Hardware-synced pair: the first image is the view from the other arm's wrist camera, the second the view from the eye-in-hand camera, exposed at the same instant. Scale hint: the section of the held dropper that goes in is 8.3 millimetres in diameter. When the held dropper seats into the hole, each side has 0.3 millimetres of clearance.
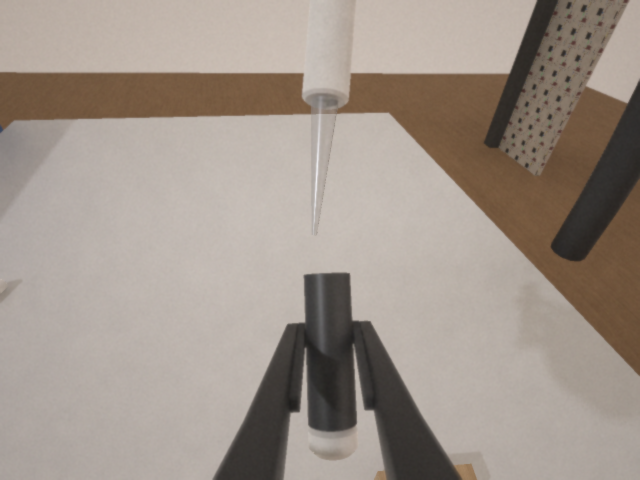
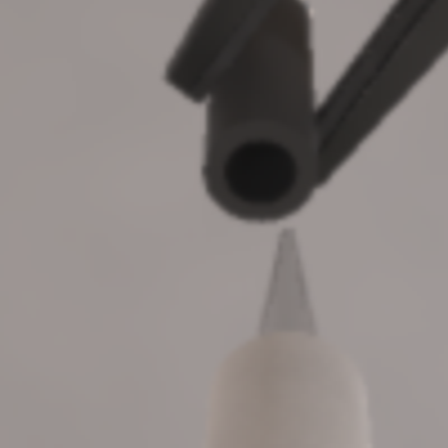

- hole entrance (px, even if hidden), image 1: (326, 274)
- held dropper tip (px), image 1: (314, 235)
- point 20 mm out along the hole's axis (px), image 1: (324, 209)
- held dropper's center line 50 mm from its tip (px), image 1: (327, 73)
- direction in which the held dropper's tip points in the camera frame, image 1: [-0.08, 1.00, -0.02]
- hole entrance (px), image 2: (260, 172)
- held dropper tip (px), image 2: (288, 234)
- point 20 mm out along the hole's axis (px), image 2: (259, 260)
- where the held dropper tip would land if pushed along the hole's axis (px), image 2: (287, 183)
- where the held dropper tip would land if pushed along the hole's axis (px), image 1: (315, 274)
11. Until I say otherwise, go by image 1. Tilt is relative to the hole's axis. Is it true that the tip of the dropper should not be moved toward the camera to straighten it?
No
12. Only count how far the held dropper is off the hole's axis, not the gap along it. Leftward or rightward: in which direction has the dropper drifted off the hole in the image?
Leftward
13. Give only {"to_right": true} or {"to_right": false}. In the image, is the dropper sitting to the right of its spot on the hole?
{"to_right": false}
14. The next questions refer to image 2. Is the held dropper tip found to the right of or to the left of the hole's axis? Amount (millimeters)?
right, 3.2 mm
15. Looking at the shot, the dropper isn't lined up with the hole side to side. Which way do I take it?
Left
